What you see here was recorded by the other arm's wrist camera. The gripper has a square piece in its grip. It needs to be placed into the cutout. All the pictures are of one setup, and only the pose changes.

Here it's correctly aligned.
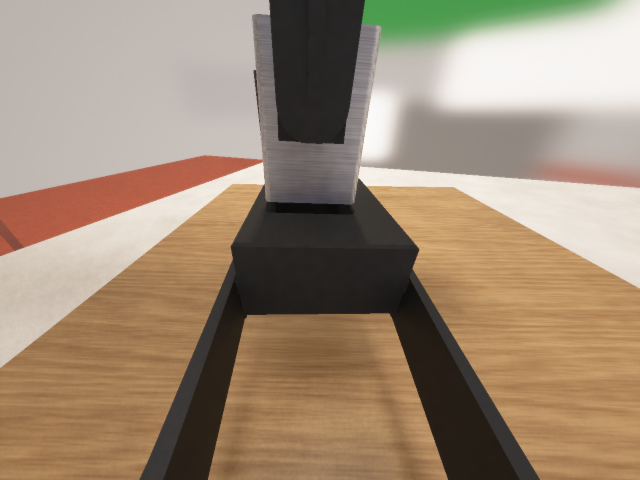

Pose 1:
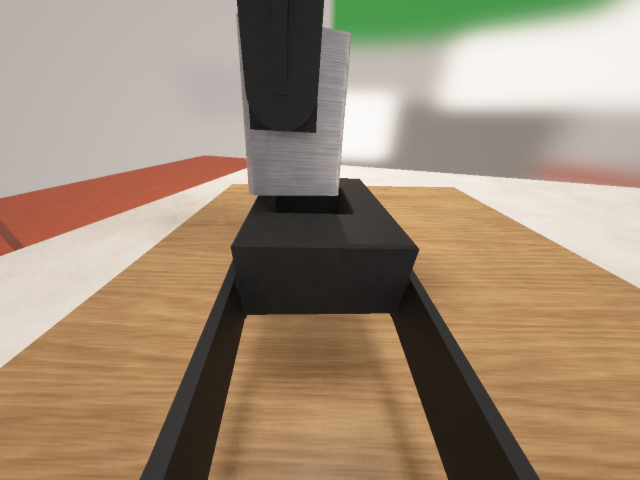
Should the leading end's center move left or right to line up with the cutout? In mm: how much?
7.5 mm right
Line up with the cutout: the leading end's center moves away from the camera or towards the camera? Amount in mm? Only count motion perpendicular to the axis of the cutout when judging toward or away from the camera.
0.6 mm towards
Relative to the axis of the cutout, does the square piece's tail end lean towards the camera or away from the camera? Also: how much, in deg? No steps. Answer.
10 degrees away
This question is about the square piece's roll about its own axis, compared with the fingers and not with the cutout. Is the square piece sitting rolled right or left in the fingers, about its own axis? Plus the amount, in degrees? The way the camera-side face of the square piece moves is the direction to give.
12 degrees right
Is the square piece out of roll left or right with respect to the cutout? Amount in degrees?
9 degrees right
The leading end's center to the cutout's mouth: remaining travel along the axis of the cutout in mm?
3.1 mm

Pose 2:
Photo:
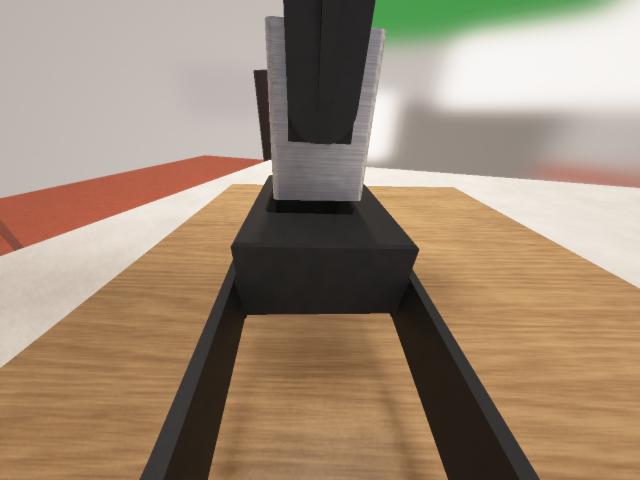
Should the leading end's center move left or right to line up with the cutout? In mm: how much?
1.9 mm left
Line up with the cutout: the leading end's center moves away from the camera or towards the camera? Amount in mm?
0.8 mm towards
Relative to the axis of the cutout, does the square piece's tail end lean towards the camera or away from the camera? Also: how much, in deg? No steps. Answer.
4 degrees away
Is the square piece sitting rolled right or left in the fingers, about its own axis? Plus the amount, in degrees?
0 degrees
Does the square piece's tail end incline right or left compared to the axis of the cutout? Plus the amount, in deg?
0 degrees
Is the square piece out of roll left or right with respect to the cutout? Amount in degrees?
3 degrees right
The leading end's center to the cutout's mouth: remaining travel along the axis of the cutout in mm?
3.4 mm

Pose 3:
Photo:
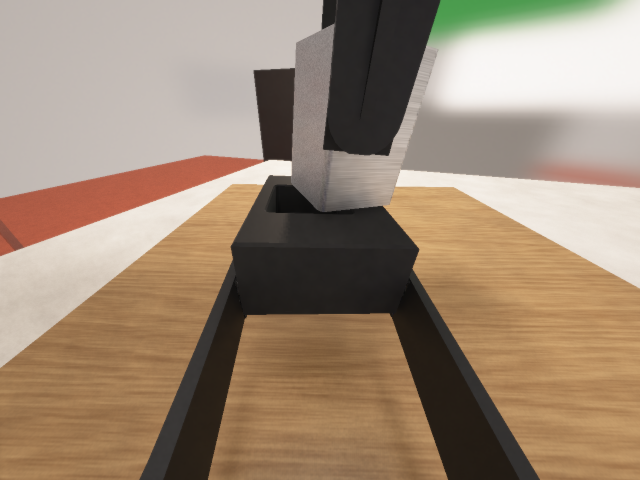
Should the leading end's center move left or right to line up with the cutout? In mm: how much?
11.4 mm left
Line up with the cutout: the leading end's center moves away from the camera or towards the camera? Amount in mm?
1.0 mm towards
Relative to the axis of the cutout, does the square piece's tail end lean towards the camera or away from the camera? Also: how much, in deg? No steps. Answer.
1 degree towards
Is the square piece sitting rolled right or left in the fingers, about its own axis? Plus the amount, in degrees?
21 degrees right
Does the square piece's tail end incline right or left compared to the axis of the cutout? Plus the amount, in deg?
3 degrees right
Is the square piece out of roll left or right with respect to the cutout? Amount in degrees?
21 degrees right
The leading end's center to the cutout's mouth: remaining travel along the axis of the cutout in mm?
2.6 mm

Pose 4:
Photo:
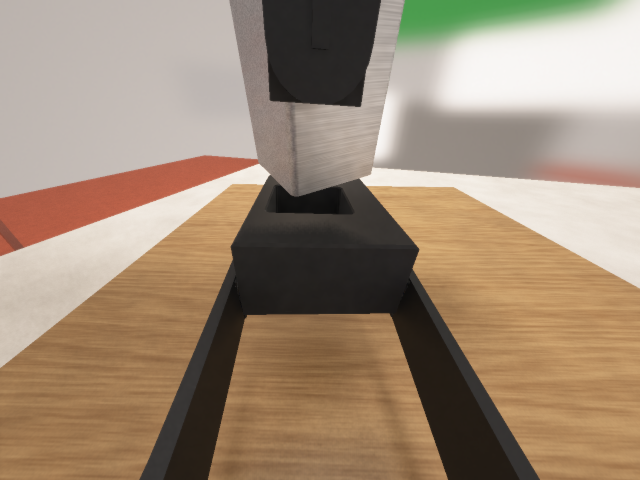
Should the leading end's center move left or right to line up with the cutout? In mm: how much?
0.7 mm left
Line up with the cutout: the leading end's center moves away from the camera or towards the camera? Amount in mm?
4.3 mm away
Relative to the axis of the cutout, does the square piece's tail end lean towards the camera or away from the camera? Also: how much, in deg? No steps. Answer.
11 degrees towards
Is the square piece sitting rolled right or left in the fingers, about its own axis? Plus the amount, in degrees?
27 degrees right
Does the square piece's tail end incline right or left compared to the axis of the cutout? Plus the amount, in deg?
3 degrees left
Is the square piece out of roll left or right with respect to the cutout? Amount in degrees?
29 degrees right
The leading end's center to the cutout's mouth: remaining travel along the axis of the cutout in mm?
12.9 mm

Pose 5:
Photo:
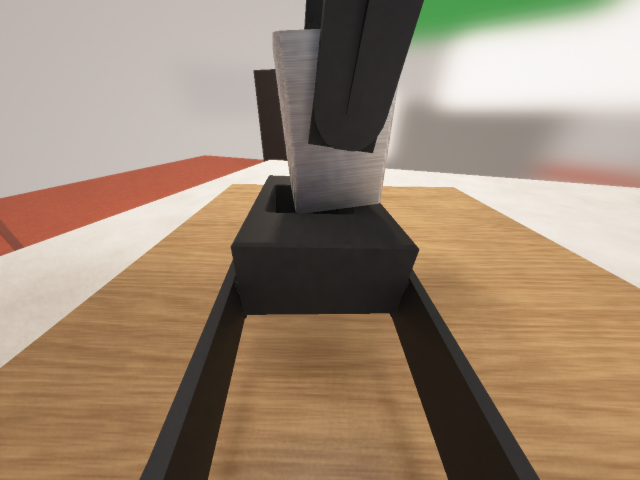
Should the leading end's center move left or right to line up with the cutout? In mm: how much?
8.4 mm left
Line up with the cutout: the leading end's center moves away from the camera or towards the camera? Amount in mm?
0.5 mm towards
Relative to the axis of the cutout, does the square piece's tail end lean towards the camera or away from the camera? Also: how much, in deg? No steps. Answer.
7 degrees towards
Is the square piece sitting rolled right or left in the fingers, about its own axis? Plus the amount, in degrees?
0 degrees
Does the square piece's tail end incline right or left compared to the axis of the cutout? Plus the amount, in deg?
6 degrees left
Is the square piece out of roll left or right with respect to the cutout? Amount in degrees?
6 degrees right
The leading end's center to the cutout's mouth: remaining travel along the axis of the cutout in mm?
3.3 mm

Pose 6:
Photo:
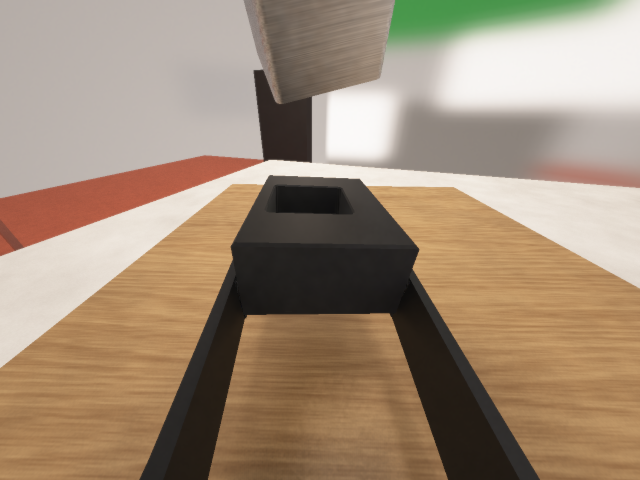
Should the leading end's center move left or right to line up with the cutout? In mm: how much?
0.0 mm
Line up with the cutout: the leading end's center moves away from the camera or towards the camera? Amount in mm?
0.1 mm towards
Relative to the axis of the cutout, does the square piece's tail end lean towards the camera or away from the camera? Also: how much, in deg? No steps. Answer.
34 degrees towards
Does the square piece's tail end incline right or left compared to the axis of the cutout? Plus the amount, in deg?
7 degrees left
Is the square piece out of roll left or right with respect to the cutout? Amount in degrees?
14 degrees right
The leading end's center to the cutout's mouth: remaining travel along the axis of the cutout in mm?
42.7 mm

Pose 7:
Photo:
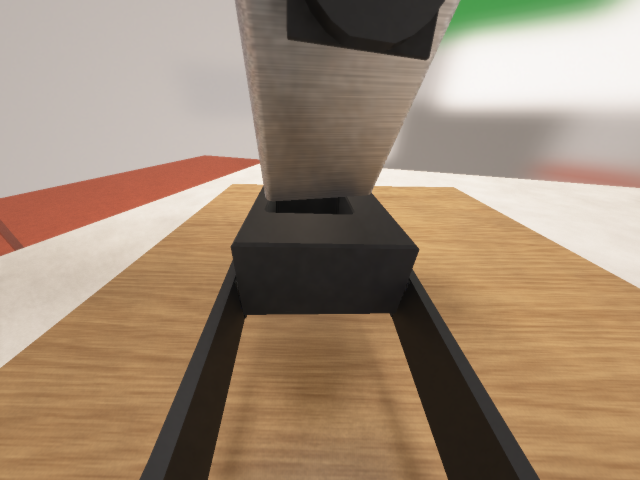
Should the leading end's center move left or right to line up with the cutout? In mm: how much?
0.8 mm left
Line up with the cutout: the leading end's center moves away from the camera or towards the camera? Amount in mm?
13.3 mm away
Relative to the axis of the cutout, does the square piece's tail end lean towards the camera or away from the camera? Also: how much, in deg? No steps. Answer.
27 degrees towards
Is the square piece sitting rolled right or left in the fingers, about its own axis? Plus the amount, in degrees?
1 degree left
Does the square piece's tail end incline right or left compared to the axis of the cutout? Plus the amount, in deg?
3 degrees right
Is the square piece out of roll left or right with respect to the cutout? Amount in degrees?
9 degrees right
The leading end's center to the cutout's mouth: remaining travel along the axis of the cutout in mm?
16.7 mm
